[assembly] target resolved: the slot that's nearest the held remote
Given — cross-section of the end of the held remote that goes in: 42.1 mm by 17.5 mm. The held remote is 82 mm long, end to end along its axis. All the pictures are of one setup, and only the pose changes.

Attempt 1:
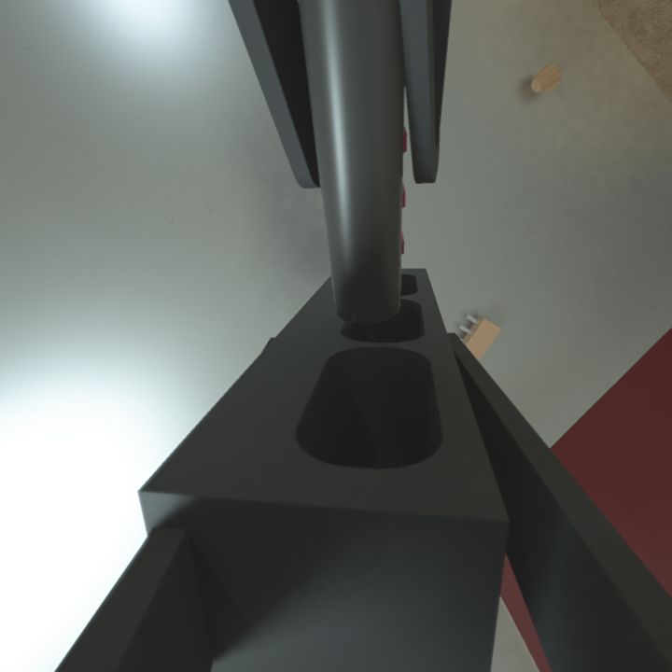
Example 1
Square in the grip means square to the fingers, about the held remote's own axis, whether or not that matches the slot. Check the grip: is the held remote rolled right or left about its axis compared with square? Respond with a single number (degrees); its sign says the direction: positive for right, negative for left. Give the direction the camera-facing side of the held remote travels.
14.3
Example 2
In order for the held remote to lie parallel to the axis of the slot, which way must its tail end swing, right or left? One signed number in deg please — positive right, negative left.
1.2
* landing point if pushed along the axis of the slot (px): (366, 318)
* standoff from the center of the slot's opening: 1.26 cm

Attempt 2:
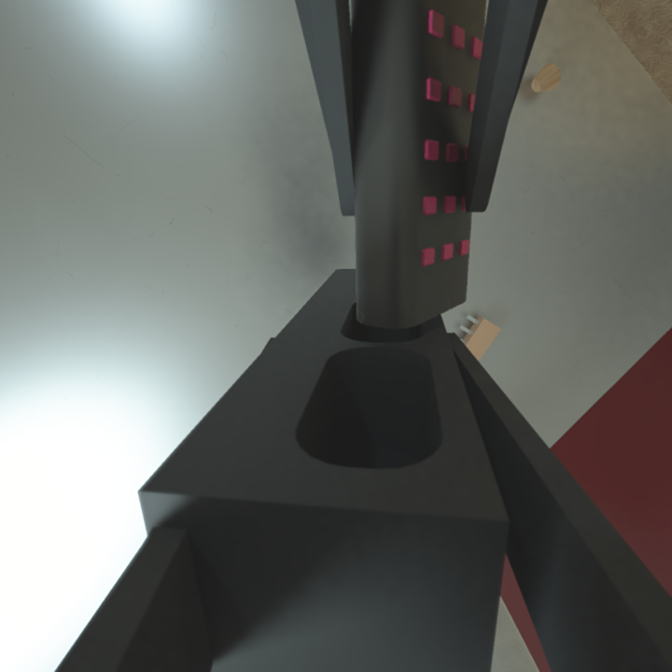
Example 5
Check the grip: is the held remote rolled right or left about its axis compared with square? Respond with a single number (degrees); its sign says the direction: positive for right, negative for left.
-31.6
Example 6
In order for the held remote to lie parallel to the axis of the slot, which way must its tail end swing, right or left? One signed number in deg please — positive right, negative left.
0.0
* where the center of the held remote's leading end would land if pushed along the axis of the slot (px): (414, 321)
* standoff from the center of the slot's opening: 0.35 cm

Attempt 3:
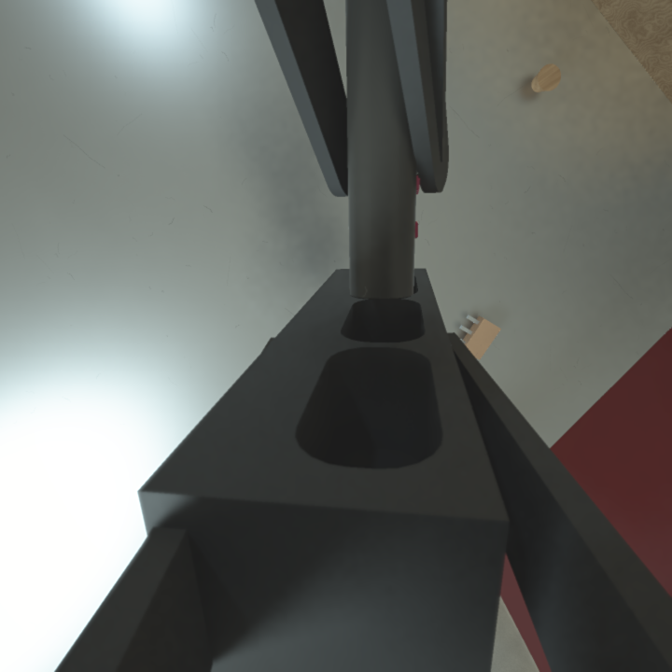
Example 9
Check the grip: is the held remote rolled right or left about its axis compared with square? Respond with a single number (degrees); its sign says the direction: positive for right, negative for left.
16.7
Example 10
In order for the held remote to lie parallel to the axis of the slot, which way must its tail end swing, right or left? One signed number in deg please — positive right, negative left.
-0.4
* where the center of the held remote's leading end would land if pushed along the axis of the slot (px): (384, 313)
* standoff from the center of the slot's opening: 0.87 cm

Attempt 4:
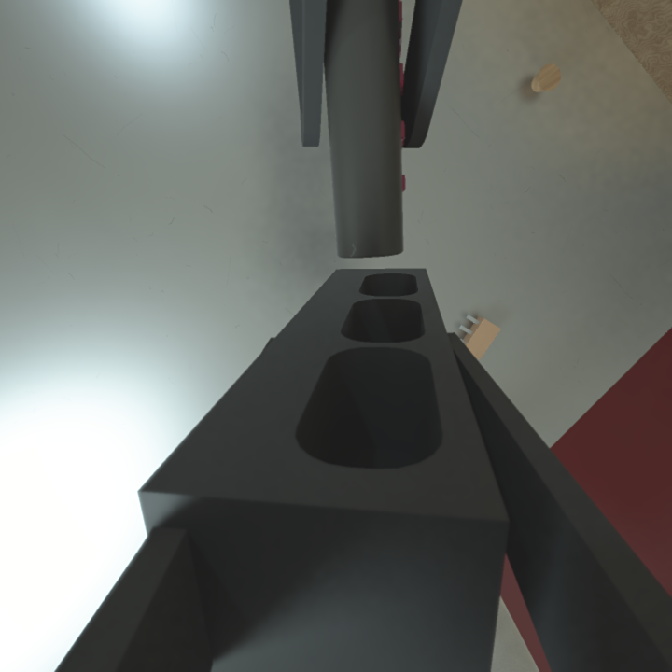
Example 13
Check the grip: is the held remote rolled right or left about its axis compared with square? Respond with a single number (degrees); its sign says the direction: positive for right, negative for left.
-15.7
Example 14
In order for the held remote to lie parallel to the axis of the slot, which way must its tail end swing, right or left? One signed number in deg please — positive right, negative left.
2.1
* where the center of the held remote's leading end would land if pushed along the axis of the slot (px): (373, 315)
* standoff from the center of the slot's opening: 2.06 cm

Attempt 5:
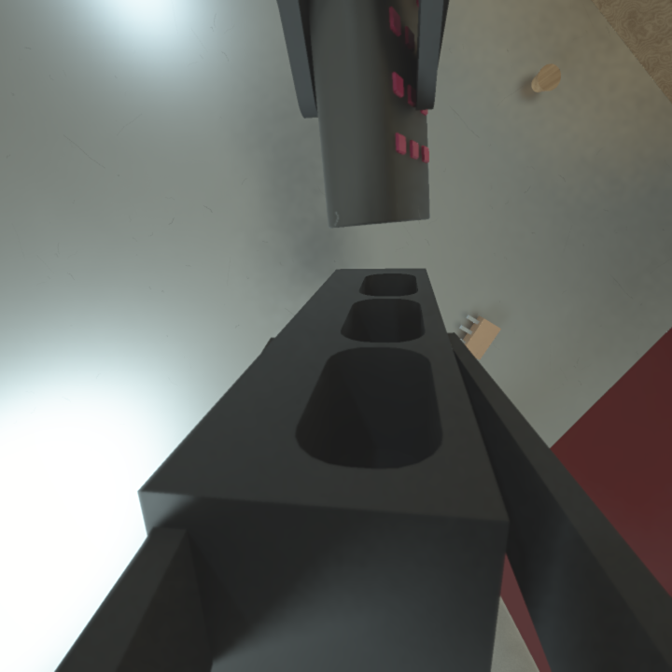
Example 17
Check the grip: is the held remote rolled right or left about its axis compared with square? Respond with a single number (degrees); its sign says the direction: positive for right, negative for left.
-18.1
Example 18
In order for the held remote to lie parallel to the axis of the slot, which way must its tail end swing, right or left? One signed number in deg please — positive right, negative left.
3.6
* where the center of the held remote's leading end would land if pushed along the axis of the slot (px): (383, 322)
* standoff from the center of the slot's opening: 2.81 cm
